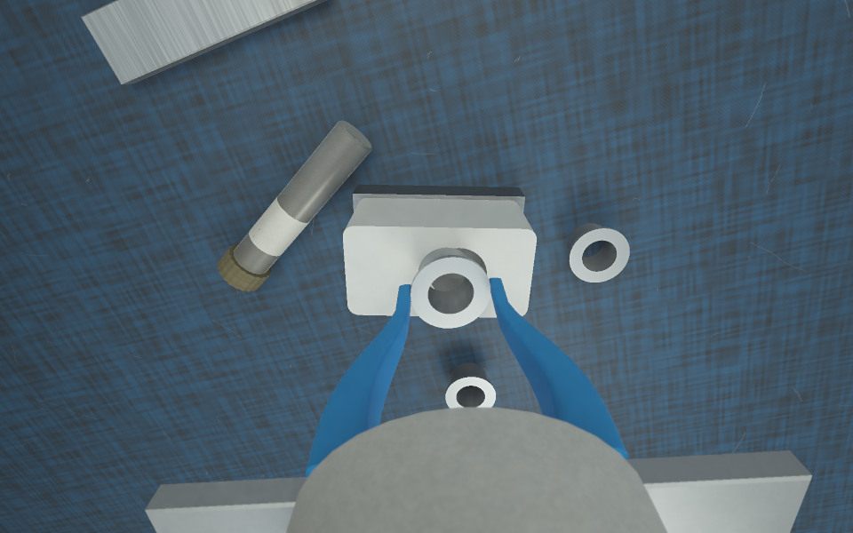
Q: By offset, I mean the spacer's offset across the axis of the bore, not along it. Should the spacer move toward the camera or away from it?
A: away
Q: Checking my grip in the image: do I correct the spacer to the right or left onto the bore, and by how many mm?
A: Right, 4.9 mm
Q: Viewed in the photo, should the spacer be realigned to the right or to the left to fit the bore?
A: Right
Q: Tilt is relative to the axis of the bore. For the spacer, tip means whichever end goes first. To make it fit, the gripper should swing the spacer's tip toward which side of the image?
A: Right
